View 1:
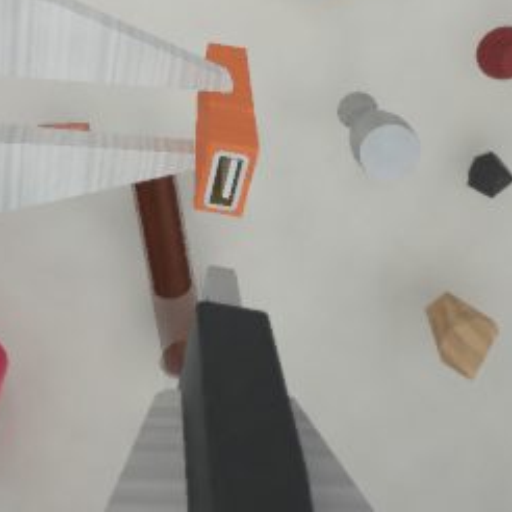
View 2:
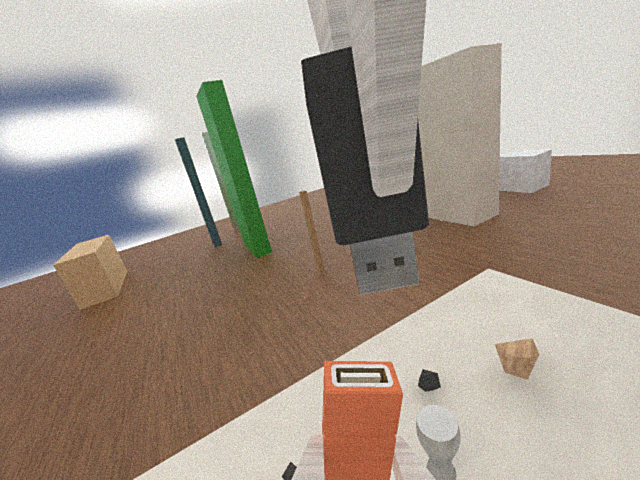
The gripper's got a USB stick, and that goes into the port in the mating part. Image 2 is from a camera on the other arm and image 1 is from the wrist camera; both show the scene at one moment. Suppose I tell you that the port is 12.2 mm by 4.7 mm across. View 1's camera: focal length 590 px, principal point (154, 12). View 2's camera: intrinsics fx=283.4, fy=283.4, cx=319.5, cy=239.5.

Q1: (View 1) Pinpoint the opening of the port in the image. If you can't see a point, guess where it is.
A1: (225, 181)
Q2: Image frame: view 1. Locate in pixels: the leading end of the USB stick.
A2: (214, 298)
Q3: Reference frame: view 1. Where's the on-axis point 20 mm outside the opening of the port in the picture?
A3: (229, 259)
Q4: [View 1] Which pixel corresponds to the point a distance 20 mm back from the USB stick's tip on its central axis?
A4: (226, 399)
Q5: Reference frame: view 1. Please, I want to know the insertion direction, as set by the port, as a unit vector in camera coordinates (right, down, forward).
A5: [0.08, -0.40, 0.91]
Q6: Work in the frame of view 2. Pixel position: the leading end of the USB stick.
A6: (387, 284)
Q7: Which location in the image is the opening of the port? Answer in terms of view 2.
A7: (361, 375)
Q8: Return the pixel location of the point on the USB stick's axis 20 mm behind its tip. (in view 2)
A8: (371, 189)
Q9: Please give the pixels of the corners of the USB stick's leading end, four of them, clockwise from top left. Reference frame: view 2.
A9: (357, 285), (413, 274), (420, 284), (359, 295)
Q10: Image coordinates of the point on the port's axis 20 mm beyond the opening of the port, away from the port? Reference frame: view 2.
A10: (367, 303)
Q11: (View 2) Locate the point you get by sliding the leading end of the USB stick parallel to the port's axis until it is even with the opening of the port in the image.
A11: (376, 381)
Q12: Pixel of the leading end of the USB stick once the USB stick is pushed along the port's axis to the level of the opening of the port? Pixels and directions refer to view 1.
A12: (212, 192)
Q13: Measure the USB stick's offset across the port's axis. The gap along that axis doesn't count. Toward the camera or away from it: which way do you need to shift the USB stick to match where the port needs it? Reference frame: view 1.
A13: Toward
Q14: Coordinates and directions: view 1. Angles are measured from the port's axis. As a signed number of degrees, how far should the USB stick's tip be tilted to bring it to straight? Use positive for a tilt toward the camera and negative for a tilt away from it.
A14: +13°
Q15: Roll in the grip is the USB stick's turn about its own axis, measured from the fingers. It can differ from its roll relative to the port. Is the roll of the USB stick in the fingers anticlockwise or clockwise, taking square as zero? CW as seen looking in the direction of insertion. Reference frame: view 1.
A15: clockwise
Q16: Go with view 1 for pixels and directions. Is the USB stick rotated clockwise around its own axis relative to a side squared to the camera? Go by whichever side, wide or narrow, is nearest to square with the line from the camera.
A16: yes
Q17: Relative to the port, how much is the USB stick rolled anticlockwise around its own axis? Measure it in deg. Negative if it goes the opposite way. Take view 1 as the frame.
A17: -2
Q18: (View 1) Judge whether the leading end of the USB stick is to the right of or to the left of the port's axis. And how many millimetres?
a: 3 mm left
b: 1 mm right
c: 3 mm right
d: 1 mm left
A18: a
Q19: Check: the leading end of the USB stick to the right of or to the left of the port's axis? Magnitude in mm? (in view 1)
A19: 3 mm left
